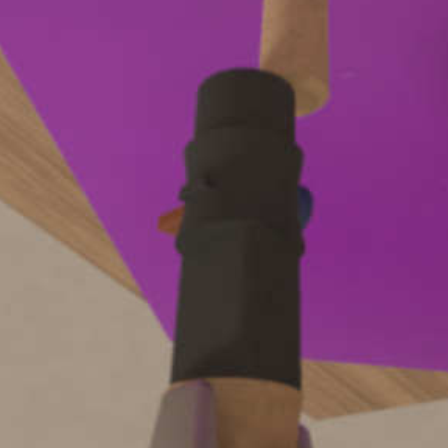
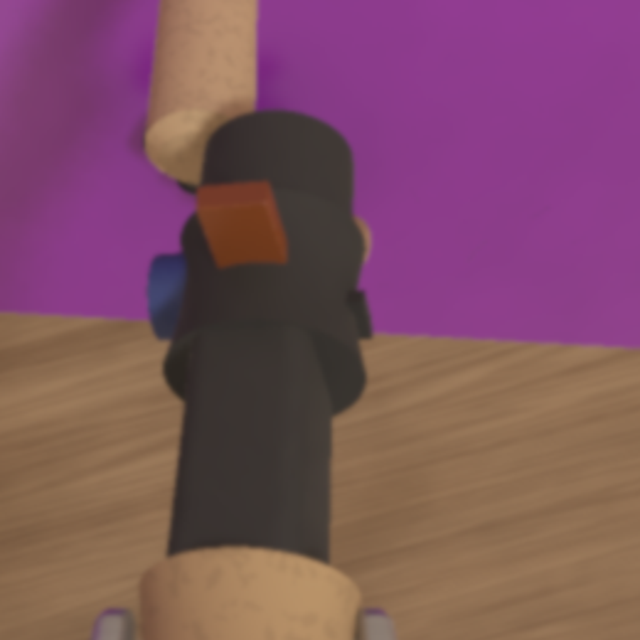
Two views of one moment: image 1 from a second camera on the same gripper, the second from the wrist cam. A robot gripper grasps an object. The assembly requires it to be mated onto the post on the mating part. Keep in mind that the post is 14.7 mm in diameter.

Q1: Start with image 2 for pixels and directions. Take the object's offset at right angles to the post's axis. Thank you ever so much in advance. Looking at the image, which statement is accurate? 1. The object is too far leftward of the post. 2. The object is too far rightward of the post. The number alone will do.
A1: 2
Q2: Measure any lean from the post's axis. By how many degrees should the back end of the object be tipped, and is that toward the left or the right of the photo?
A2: 3°, toward the right.
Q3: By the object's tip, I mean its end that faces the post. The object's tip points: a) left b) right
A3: b
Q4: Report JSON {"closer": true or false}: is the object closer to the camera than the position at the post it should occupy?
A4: {"closer": true}
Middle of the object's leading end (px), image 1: [246, 95]
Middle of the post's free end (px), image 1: [293, 102]
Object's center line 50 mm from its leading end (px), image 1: [235, 366]
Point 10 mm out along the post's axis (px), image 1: [291, 143]
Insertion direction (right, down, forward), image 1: [0.05, -0.75, 0.65]
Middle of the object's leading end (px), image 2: [278, 159]
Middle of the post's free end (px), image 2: [199, 158]
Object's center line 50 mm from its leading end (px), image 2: [252, 551]
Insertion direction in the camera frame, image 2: [0.00, -0.68, 0.73]
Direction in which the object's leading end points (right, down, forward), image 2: [0.05, -0.68, 0.73]
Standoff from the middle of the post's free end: 3.4 mm
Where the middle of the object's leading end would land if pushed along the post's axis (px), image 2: [278, 139]
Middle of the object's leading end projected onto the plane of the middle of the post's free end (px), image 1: [247, 81]
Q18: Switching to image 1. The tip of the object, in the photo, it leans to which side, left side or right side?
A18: left
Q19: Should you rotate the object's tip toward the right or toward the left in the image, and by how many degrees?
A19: Toward the right, 2°
